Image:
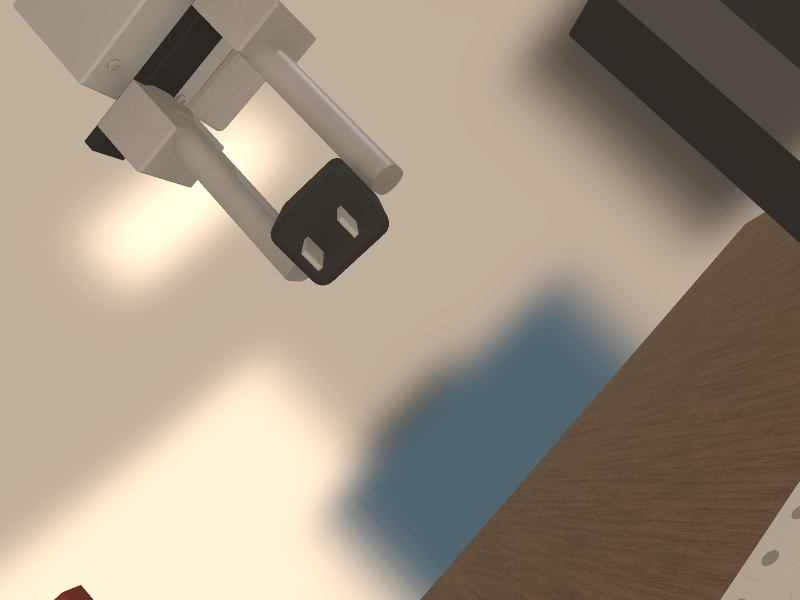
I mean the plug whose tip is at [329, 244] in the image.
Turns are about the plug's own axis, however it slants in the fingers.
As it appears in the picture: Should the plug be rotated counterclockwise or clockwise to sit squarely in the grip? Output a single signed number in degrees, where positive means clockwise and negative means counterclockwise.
-4

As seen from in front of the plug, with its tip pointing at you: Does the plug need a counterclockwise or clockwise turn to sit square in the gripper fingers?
counterclockwise
